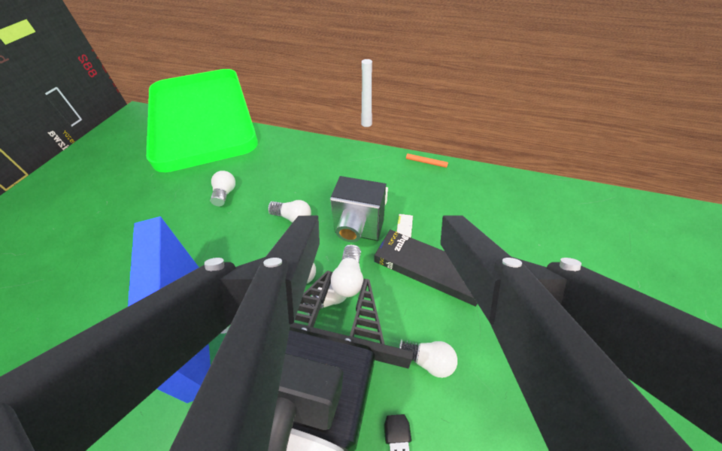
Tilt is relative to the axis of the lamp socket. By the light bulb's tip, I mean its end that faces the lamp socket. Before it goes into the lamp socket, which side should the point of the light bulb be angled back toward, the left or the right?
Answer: It should be angled back toward the right.
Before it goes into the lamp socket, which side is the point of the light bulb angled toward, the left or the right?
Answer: It's angled toward the left.
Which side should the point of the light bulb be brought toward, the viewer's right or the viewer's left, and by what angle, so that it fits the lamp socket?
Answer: The viewer's right, 6°
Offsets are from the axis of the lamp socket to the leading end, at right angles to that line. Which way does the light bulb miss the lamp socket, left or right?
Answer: right
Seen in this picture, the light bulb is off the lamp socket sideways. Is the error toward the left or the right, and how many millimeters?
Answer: Toward the right, 9.3 mm
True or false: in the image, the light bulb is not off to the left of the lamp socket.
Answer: True
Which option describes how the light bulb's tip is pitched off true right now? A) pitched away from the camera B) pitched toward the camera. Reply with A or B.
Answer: A
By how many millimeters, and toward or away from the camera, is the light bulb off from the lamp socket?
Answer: 6.3 mm toward the camera.
